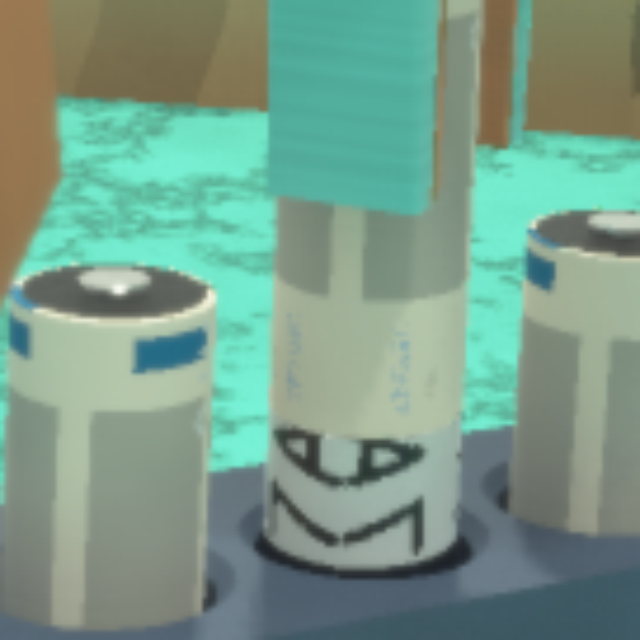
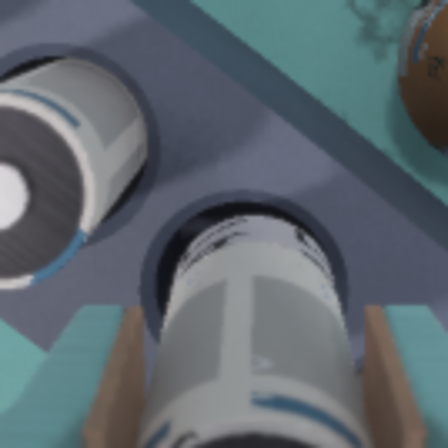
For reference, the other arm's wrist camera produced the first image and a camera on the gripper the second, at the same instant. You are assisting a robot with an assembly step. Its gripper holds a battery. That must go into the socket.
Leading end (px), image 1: (360, 532)
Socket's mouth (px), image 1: (364, 531)
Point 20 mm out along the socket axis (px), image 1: (374, 358)
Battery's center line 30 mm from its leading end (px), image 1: (371, 272)
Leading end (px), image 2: (253, 292)
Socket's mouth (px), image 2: (243, 292)
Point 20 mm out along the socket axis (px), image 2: (236, 339)
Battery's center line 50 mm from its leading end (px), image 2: (254, 442)
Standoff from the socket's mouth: 0 mm
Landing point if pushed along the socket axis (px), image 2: (254, 291)
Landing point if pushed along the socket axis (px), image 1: (360, 535)

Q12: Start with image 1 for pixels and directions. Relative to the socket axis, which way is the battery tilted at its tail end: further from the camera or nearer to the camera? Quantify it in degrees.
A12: Nearer, 1.7°

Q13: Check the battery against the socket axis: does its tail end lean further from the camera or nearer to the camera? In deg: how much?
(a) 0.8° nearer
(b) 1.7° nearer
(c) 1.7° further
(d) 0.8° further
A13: b

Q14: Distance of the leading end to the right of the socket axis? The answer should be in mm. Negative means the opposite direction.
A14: 0

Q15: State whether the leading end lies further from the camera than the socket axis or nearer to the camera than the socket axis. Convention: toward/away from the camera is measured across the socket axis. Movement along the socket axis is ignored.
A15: Nearer

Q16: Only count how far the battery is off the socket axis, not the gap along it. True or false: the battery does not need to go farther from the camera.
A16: False

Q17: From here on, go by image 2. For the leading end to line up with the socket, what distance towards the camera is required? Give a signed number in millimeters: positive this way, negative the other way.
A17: 0
